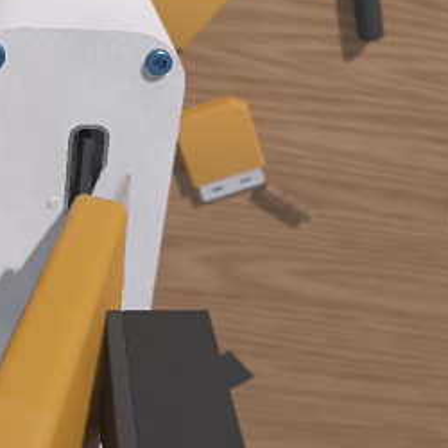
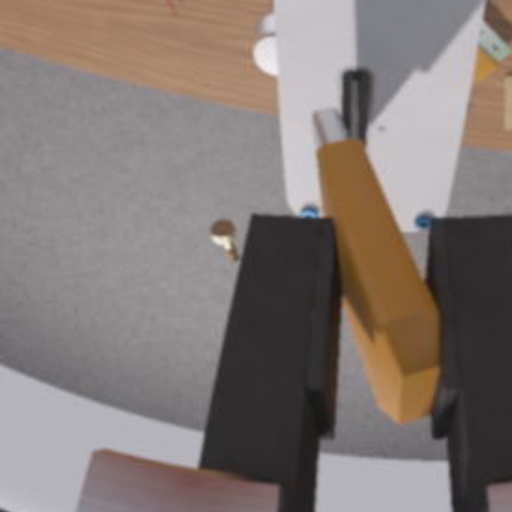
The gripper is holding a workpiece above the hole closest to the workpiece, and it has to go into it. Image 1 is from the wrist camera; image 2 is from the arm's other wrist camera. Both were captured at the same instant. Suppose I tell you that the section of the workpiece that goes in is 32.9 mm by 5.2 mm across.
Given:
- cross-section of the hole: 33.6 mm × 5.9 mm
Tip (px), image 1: x=112, y=245
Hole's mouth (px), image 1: x=83, y=202
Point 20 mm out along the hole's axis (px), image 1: x=92, y=280
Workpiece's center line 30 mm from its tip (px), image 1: x=63, y=392
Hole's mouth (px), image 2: x=354, y=129
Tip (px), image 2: x=329, y=166
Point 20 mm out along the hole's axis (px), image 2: x=347, y=197
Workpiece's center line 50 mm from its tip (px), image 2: x=412, y=385
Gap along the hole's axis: 11.7 mm
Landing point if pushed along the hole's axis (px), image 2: x=334, y=128
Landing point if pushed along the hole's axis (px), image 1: x=105, y=202
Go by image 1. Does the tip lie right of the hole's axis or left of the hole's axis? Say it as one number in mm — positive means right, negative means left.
4.3
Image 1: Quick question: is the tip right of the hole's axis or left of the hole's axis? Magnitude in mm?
Right, 4.3 mm
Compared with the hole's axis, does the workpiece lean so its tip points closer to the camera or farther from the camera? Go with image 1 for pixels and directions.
Farther
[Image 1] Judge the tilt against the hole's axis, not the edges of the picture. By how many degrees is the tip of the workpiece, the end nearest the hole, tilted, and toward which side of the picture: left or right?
19° to the right
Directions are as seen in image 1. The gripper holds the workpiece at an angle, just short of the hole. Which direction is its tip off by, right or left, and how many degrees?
Right, 19 degrees
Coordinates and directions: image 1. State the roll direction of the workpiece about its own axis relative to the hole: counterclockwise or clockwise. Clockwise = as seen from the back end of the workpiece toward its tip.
Counterclockwise
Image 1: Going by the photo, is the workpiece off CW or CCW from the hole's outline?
It's off 3° CCW.
